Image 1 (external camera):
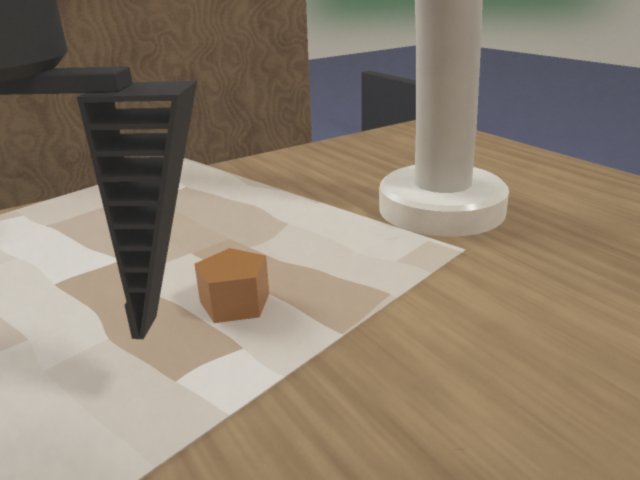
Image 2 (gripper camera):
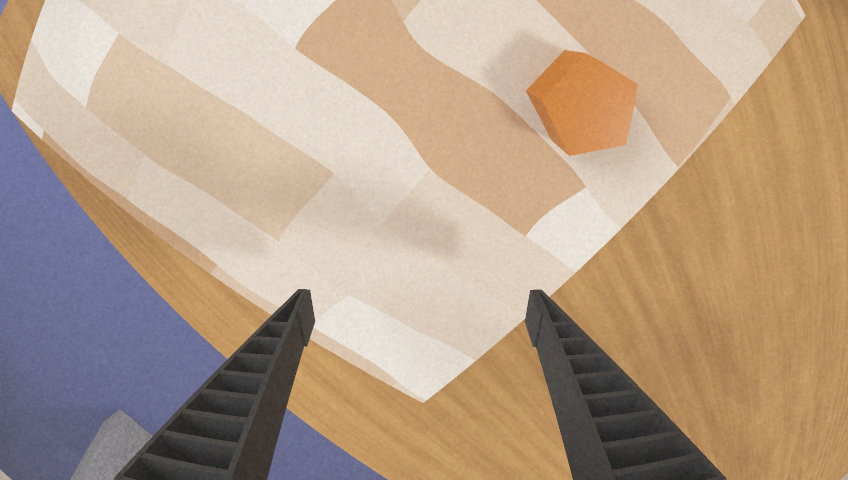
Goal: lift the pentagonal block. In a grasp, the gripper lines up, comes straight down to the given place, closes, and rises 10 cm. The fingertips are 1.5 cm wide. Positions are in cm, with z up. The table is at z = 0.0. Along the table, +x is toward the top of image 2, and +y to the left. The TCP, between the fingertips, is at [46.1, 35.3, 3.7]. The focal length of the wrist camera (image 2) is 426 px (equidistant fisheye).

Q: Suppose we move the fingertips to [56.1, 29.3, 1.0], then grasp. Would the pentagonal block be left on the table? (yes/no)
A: yes

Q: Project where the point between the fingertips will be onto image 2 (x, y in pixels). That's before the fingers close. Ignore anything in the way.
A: [579, 34]

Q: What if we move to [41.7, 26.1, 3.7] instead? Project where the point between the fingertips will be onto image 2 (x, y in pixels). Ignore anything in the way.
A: [613, 375]

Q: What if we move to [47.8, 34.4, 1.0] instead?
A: [440, 233]

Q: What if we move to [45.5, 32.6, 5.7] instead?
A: [496, 352]

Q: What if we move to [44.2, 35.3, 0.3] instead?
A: [420, 296]
